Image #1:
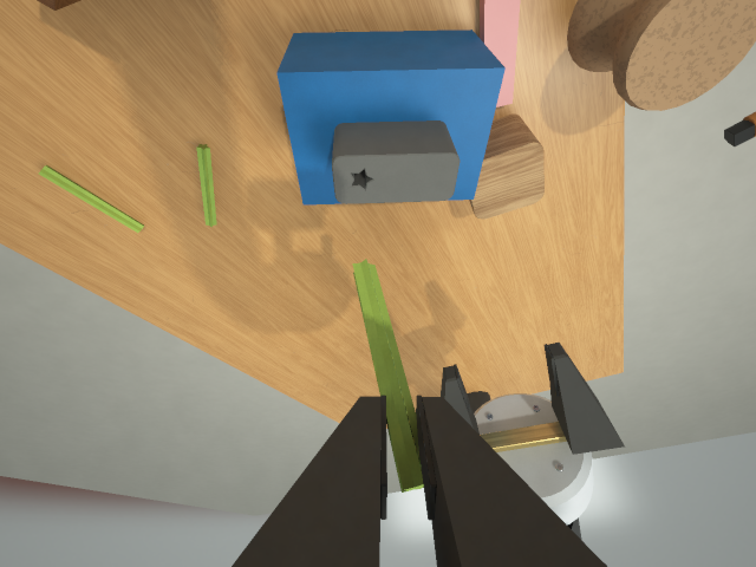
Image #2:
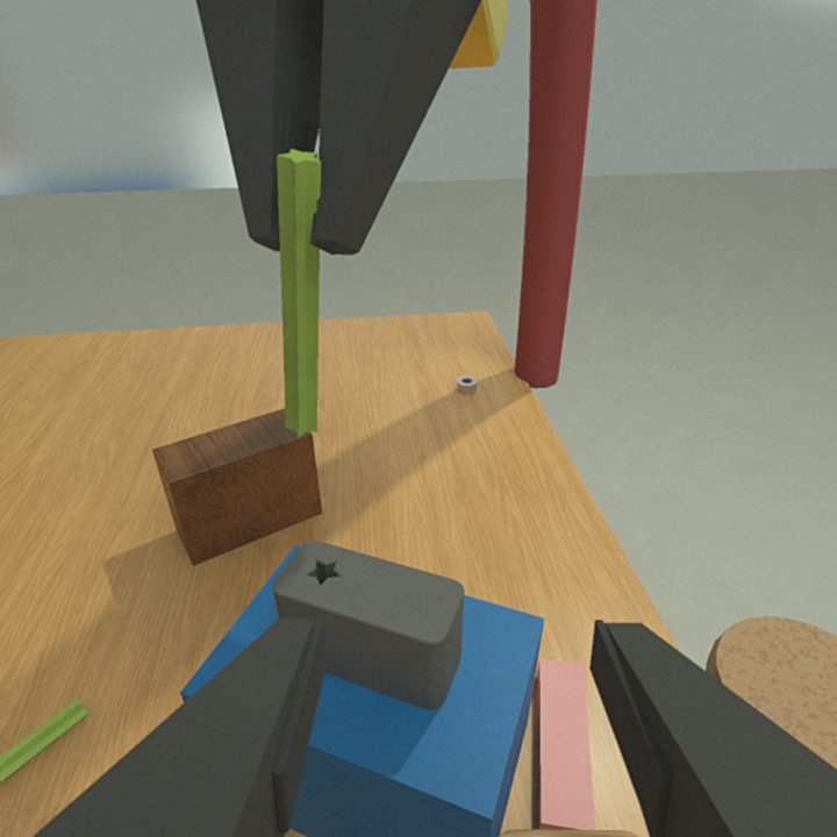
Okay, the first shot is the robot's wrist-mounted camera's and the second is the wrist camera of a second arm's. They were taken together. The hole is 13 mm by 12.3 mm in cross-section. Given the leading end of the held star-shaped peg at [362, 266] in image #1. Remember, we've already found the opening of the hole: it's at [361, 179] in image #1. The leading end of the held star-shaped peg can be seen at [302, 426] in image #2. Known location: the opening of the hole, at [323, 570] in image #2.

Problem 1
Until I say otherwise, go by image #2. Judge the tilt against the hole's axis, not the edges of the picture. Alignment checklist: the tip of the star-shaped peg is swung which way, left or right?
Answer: left
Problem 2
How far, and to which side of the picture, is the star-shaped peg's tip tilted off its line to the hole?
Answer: 5° to the left
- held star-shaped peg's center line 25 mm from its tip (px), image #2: [302, 364]
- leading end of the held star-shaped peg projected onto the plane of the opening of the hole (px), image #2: [321, 571]
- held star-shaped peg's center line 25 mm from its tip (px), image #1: [374, 314]
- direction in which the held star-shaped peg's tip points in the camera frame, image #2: [-0.12, 0.76, 0.64]
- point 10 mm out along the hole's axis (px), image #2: [321, 552]
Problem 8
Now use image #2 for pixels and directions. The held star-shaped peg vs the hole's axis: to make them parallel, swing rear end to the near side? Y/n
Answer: no
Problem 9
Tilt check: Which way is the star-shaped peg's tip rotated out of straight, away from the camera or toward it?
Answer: The tip is rotated 9° away from the camera.
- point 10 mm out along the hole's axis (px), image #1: [361, 190]
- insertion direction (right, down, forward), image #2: [0.01, 0.84, 0.54]
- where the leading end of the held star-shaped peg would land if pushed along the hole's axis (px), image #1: [360, 181]
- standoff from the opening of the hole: 67.7 mm
